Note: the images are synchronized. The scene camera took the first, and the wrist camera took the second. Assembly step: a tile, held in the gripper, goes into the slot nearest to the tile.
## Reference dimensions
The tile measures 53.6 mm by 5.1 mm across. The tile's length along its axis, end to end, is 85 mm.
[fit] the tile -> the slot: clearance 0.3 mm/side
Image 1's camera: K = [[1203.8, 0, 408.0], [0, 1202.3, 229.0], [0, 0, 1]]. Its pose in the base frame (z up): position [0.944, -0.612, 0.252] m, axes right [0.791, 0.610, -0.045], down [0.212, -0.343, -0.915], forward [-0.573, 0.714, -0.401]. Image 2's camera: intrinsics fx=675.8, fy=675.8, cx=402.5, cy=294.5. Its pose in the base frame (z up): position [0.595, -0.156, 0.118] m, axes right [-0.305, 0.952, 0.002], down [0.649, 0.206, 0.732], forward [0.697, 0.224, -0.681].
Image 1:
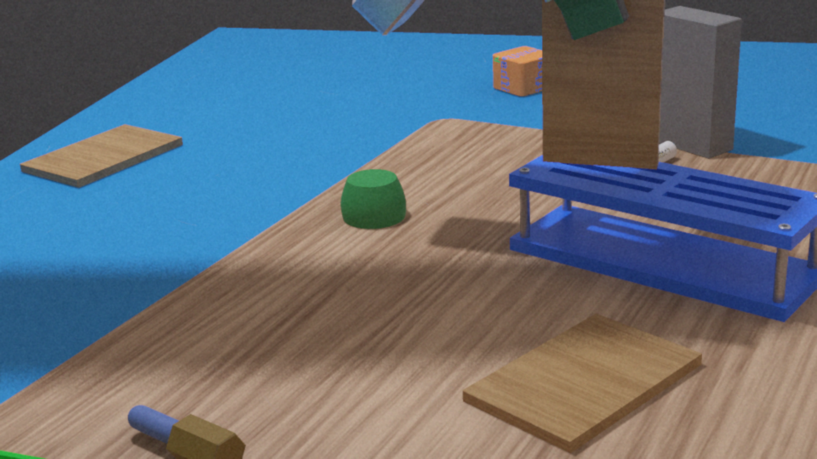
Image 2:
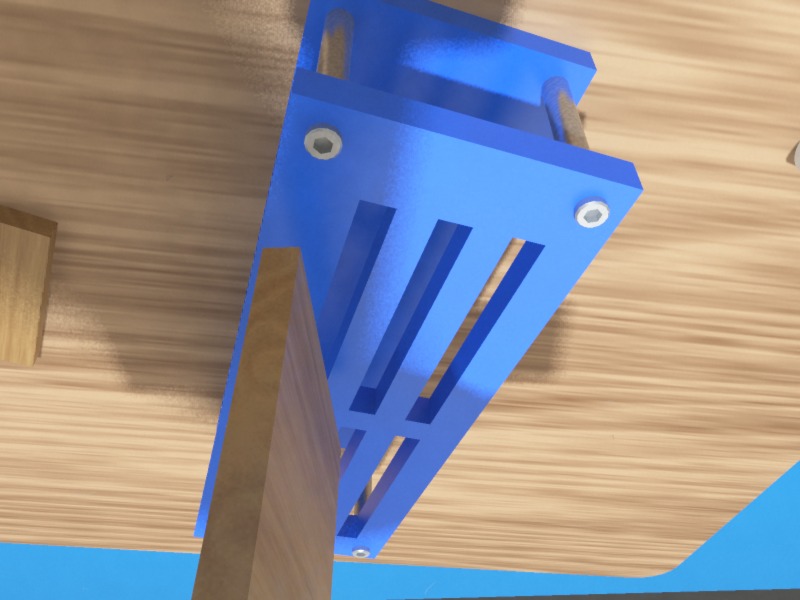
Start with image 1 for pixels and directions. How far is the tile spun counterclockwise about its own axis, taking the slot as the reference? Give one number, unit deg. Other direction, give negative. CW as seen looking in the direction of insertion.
+20
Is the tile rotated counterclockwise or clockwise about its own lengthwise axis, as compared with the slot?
counterclockwise
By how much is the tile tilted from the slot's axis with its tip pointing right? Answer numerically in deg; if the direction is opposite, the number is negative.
0
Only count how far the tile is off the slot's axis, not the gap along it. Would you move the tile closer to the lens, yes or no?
No
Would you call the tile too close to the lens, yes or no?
Yes
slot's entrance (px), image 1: (599,179)
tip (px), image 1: (599,163)
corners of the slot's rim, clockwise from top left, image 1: (547,171), (553,167), (654,188), (648,192)
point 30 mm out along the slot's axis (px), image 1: (601,119)
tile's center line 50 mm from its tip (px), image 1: (601,60)
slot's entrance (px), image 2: (335,319)
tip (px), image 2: (308,364)
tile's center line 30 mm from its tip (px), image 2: (288,542)
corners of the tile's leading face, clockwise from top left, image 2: (262,246), (300,245), (341,447), (314,448)
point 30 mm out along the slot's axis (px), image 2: (321,476)
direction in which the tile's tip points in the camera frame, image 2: [0.00, -0.73, 0.68]
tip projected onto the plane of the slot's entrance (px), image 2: (313,321)
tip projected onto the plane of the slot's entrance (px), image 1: (599,182)
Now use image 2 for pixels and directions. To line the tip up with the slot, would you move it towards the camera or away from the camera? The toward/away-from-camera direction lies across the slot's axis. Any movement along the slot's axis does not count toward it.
towards
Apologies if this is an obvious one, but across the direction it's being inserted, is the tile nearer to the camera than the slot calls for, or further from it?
further
